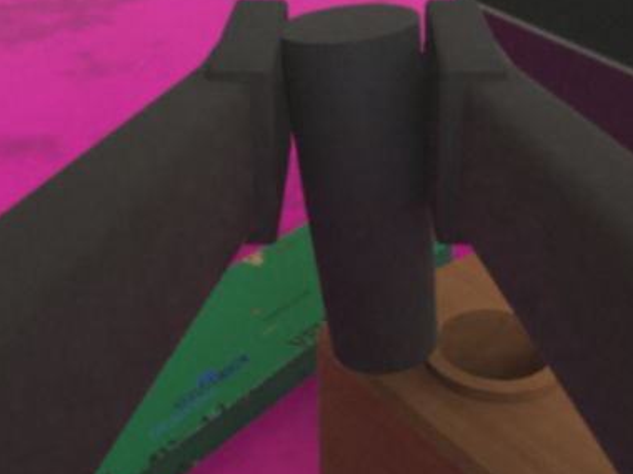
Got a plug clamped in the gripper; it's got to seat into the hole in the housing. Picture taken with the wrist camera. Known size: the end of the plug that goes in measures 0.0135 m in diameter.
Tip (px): [384, 340]
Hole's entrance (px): [494, 342]
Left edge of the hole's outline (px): [436, 338]
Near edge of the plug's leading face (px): [379, 374]
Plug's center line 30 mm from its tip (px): [355, 88]
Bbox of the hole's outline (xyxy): [437, 309, 553, 380]
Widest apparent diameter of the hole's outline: 118 px
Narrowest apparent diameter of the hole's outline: 70 px
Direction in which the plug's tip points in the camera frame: [0.11, 0.94, 0.32]
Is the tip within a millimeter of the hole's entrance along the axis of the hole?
No
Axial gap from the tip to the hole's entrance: 3.8 mm
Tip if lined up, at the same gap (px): [496, 315]
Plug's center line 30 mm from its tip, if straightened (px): [387, 89]
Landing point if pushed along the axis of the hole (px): [384, 369]
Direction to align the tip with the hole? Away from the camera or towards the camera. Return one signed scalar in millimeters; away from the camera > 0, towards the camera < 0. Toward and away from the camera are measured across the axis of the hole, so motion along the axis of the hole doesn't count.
6.3
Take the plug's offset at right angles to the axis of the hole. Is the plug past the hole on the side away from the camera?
No
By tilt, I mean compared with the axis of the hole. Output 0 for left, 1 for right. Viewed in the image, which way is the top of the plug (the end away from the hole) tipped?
0
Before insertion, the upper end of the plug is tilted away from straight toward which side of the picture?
Left
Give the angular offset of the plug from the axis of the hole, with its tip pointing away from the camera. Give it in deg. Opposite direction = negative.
0
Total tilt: 6°
